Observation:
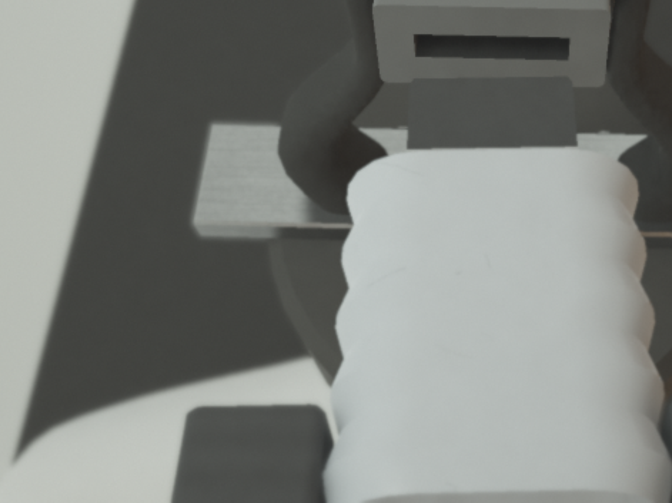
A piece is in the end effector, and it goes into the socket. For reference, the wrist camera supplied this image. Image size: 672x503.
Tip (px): (491, 87)
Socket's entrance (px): (491, 47)
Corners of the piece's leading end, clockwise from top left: (413, 78), (567, 76), (566, 95), (415, 97)
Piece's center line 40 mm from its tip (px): (499, 488)
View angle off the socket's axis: 44°
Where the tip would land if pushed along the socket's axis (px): (493, 40)
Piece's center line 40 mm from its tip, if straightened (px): (468, 476)

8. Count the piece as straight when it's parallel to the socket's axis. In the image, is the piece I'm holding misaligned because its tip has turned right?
No

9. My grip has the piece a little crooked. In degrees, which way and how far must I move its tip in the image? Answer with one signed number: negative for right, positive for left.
-3°

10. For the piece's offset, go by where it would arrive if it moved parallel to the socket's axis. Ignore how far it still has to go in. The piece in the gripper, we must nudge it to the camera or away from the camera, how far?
Away from the camera, 1 mm.

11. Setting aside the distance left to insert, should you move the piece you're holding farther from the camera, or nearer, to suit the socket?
Farther

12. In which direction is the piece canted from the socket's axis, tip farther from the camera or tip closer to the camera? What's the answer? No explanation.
Closer
